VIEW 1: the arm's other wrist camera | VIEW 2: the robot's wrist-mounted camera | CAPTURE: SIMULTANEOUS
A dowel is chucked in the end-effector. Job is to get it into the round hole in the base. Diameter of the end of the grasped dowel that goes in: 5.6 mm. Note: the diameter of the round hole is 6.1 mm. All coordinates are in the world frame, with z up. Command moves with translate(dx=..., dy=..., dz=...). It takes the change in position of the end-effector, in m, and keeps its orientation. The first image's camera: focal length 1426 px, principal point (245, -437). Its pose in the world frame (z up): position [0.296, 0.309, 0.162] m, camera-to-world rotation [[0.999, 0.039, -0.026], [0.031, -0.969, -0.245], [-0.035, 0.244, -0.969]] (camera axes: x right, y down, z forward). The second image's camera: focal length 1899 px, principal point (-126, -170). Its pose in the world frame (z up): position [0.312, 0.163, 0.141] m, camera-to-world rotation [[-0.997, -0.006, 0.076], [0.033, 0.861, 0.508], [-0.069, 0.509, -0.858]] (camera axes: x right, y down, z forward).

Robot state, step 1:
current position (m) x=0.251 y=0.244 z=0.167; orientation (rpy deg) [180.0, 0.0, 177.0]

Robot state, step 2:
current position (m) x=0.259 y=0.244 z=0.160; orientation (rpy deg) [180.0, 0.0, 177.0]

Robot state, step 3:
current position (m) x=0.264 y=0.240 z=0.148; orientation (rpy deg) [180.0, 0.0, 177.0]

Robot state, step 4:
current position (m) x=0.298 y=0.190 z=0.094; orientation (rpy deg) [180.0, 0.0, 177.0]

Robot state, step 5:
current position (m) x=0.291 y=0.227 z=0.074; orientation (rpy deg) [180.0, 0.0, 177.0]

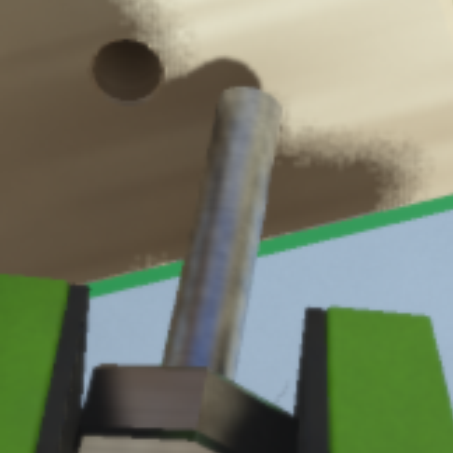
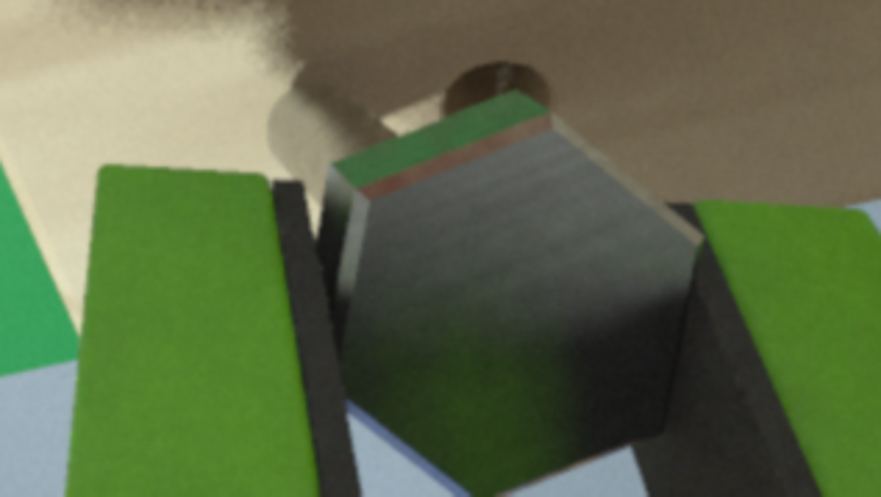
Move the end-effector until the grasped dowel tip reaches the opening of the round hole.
translate(dx=-0.011, dy=0.001, dz=-0.003)
